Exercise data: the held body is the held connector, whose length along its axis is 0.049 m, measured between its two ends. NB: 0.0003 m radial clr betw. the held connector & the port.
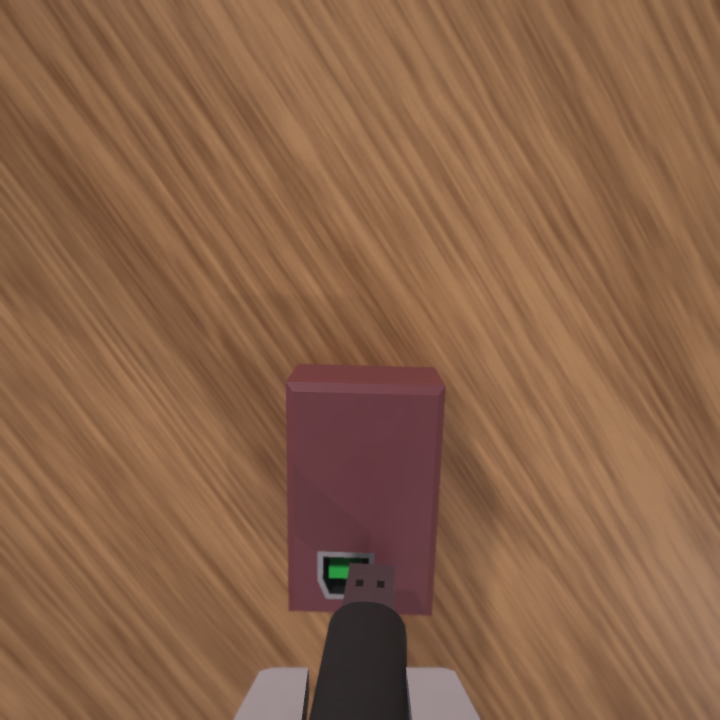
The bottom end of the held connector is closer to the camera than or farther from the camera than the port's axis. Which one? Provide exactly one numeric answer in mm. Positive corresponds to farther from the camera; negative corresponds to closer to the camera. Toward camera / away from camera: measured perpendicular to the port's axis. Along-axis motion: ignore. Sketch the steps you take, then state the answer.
Leading end at (372, 581), port at (345, 575)
Gap along the axis ≈ 3.8 mm
Pushed straight in, it lands at (372, 568)
Its miss has a component of 8.6 px closer to the camera
Scale that way ≈ 4.72 px/mm
Offset = 8.6 / 4.72 = 1.8 mm
=> -1.8

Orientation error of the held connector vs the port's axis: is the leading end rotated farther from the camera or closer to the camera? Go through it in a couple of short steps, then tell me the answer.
If it were straight, the held connector would be seen about 37° from end-on
It's seen about 35° from end-on
Its rear end leans 37 - 35 = 2° closer to the camera, so its leading end points farther from the camera
=> farther
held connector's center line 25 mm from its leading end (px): (360, 704)
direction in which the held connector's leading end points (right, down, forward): [0.09, -0.18, 0.98]
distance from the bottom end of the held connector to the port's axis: 5.2 mm
